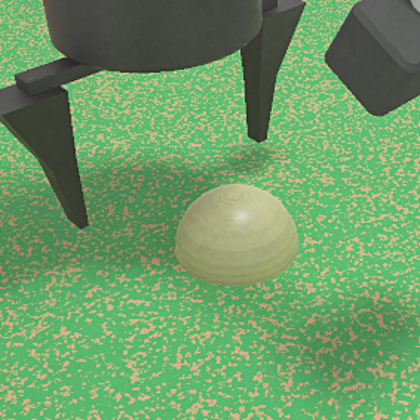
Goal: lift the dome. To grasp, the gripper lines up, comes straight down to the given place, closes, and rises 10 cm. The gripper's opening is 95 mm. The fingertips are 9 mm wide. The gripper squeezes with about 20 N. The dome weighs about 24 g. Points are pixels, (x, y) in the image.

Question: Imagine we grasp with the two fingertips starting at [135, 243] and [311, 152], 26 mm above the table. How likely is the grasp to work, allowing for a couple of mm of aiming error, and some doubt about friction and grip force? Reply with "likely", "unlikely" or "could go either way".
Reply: unlikely
